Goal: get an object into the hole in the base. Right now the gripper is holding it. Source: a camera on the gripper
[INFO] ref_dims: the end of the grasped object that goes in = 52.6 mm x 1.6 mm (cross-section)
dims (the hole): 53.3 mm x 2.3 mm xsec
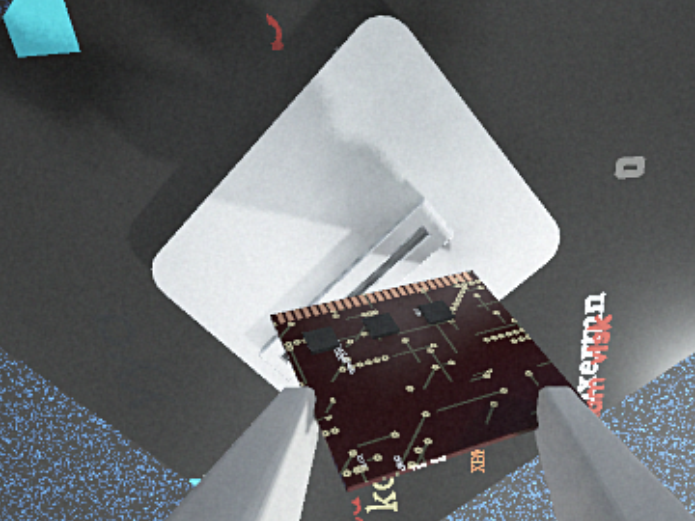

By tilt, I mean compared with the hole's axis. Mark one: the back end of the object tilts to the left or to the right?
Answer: right
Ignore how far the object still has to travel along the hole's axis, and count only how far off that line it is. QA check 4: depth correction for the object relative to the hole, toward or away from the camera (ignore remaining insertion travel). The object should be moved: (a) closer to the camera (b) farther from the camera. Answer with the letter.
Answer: b
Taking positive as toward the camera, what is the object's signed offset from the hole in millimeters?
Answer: +7.8 mm
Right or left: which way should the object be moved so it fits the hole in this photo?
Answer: left
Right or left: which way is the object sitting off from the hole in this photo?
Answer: right
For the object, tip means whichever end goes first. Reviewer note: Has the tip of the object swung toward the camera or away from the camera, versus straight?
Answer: The tip has swung 10° toward the camera.
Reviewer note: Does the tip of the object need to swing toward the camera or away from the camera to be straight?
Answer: The tip needs to swing 10° away from the camera.
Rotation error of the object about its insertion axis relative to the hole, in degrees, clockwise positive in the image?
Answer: +42
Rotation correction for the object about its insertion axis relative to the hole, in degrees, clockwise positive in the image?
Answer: -42
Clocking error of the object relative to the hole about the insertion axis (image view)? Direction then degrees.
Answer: CW 42 deg
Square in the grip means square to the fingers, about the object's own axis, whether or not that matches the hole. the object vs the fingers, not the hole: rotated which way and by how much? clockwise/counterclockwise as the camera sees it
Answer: clockwise, 4°
